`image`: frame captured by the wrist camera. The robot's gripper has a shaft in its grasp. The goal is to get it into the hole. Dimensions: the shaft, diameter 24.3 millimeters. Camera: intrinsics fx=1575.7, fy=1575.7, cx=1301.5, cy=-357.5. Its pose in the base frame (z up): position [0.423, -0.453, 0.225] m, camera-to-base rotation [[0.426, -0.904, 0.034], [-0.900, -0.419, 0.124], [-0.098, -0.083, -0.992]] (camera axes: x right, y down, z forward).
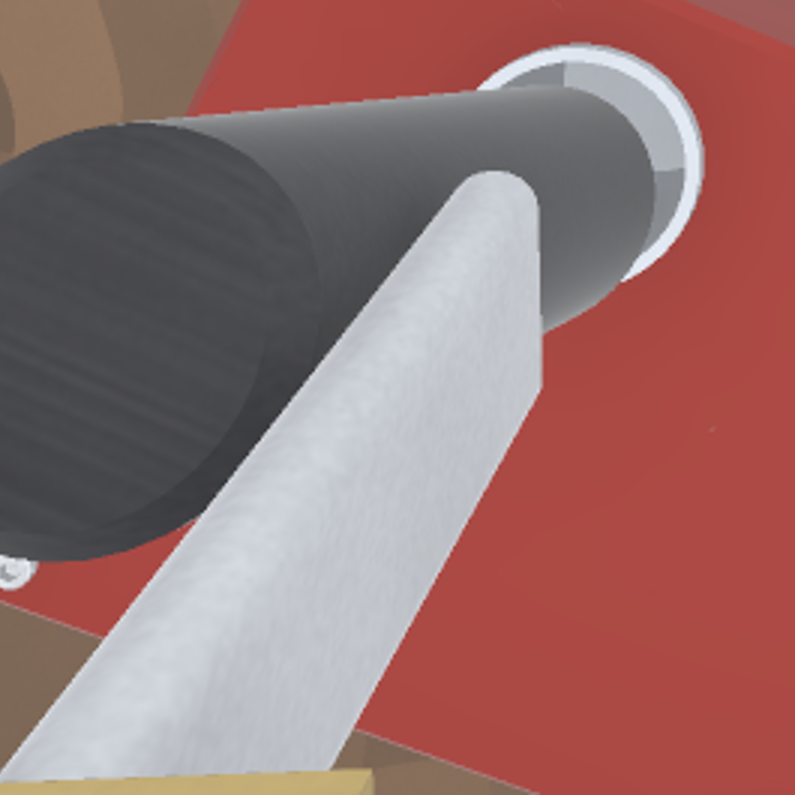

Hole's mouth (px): [571, 171]
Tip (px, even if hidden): [540, 203]
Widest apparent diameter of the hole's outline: 231 px
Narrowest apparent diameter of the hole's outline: 216 px
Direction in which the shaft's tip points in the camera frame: [-0.12, 0.24, 0.96]
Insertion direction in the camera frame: [-0.12, -0.02, 0.99]
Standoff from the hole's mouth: 9.9 mm
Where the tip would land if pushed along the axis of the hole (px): [572, 170]
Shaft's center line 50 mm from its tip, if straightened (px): [297, 453]
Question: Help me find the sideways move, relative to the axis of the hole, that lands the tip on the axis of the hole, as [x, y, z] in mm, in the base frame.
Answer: [-0.1, 0.1, 0.0]
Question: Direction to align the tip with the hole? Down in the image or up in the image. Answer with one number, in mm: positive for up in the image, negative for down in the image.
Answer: 0.0
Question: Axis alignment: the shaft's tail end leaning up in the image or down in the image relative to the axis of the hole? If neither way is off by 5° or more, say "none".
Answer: Up
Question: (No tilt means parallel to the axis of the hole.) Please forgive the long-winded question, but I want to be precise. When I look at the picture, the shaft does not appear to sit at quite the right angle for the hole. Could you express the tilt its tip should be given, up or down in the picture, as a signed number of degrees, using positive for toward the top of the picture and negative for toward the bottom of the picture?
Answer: +15°
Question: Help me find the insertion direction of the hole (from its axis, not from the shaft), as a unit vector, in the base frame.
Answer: [0.00, 0.24, -0.97]
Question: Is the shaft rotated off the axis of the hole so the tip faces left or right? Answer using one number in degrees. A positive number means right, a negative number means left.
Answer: 0
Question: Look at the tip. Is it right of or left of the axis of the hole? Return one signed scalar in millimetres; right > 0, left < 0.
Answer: 0.1
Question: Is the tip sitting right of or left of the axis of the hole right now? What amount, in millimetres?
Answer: Right, 0.1 mm
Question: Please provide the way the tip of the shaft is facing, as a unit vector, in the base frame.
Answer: [-0.23, 0.13, -0.96]
